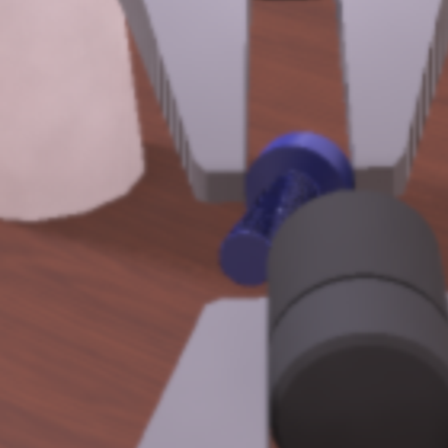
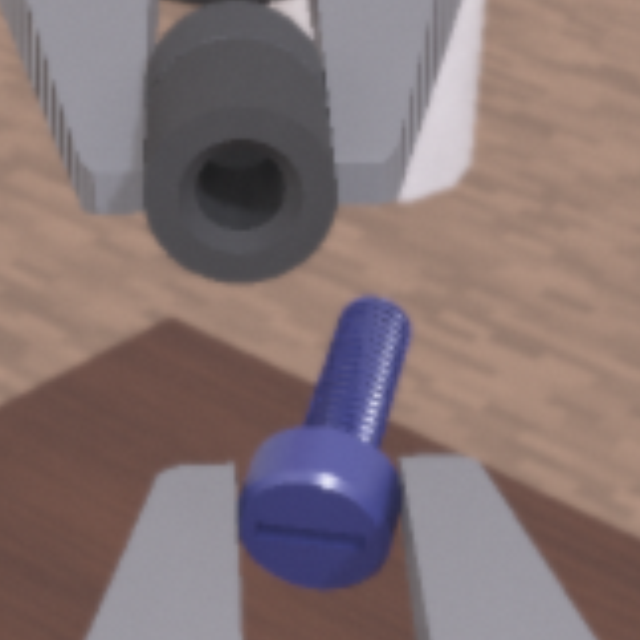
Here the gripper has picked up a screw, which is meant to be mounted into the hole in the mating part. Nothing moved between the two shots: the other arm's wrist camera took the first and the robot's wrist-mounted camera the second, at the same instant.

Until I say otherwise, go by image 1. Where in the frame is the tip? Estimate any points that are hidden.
(246, 259)

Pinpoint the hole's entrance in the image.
(354, 266)

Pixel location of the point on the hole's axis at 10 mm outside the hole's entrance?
(349, 212)

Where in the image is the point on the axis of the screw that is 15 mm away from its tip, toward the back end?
(284, 209)

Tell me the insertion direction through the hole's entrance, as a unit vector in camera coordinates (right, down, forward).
[0.02, 0.52, -0.85]

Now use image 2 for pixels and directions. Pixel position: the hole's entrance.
(240, 197)

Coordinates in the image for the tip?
(375, 324)

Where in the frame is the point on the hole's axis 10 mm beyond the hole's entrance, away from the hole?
(243, 253)

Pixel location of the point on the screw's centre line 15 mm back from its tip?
(337, 449)

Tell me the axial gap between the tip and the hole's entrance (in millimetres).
11.6

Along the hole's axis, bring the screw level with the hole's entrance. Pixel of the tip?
(366, 257)

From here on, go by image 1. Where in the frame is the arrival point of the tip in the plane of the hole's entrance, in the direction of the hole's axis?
(245, 323)

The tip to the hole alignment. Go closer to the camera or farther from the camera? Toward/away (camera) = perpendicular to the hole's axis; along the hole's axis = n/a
Closer

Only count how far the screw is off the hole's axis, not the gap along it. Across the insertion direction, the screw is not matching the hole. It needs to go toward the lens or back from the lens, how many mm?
Toward the lens, 5.8 mm.

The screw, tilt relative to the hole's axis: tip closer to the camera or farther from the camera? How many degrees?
10° closer

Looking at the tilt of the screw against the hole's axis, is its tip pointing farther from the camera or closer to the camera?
Closer

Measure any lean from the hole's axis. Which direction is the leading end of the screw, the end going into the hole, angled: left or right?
left

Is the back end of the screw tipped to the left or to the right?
right

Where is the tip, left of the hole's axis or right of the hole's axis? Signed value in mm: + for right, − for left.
-10.1

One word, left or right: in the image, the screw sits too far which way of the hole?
left

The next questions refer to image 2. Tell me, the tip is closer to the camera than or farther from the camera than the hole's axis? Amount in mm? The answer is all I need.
6.5 mm farther
